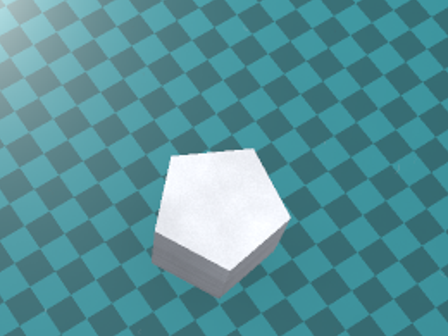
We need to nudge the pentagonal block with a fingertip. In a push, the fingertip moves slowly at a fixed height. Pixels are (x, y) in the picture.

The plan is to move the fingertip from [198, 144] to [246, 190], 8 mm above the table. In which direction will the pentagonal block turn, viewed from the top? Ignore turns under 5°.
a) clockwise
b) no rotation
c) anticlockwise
a
